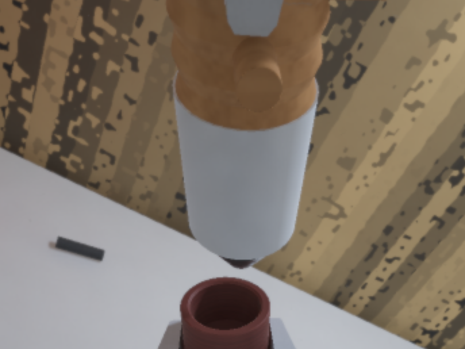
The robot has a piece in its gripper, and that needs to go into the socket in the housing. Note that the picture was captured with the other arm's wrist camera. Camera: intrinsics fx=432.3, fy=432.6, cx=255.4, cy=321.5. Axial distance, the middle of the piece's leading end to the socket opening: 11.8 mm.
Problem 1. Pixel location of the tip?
(241, 257)
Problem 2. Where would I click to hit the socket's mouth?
(225, 303)
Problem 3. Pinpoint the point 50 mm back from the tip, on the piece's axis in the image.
(245, 102)
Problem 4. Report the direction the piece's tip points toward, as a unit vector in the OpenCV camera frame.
[-0.05, 0.51, 0.86]
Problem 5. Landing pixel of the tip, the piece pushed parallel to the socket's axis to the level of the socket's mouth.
(240, 287)
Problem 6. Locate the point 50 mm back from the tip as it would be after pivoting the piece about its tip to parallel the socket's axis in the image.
(242, 73)
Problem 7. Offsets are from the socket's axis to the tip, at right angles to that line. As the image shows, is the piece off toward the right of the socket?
Yes
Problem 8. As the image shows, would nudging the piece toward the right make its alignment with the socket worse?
Yes
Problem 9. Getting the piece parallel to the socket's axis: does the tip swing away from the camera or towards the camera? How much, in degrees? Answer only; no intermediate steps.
towards, 16.4°
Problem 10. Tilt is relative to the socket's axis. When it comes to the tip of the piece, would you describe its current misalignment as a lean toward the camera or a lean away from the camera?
Away
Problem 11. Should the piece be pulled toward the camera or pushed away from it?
pulled
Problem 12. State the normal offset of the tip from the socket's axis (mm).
9 mm
